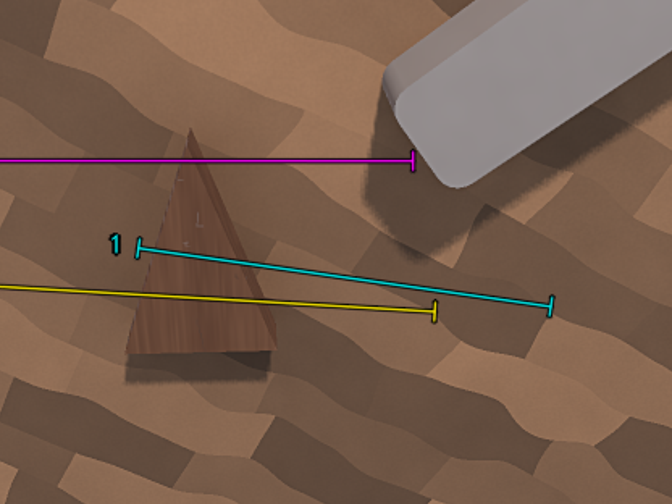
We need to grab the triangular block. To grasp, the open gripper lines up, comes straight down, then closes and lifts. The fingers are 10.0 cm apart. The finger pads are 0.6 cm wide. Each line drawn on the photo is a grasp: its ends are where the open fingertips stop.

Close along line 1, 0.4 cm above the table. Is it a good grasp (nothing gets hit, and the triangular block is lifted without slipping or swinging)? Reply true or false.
true
